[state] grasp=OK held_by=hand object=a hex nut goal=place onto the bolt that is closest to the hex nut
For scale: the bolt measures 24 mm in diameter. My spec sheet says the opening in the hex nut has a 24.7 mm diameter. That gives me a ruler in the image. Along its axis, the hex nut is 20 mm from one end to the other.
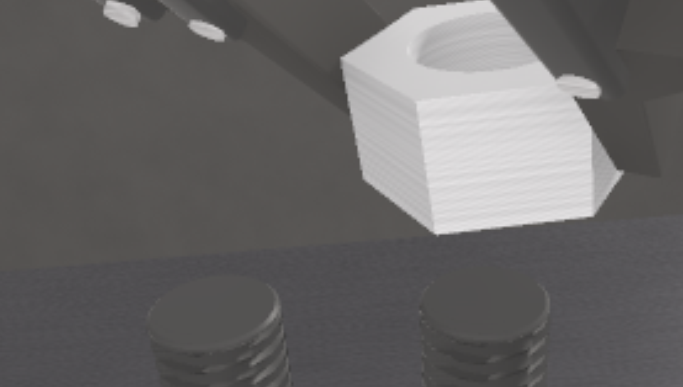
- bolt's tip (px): x=484, y=298
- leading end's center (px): x=502, y=164
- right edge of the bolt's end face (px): x=546, y=299
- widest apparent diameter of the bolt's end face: 123 px
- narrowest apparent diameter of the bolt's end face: 68 px
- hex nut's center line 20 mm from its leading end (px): x=491, y=41
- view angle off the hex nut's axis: 62°
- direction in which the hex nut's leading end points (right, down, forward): [0.12, 0.82, 0.56]
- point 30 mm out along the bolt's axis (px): x=485, y=140
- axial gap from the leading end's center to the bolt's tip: 26.5 mm
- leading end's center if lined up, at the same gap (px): x=485, y=160
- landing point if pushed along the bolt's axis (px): x=499, y=302
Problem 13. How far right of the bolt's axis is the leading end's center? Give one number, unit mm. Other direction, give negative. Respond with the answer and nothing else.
2.7
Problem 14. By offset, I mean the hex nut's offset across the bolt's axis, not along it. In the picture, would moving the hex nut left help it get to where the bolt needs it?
Yes
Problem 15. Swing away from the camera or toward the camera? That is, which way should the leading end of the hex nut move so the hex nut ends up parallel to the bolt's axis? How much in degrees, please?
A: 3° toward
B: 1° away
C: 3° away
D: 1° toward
A
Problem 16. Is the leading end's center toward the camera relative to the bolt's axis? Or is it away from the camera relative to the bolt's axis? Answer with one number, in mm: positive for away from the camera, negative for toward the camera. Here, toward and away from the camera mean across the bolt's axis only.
-1.2
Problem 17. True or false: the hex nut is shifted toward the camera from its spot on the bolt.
True
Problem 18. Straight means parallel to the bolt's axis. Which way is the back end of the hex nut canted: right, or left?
It's canted left.
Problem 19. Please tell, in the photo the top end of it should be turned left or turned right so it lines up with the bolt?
right
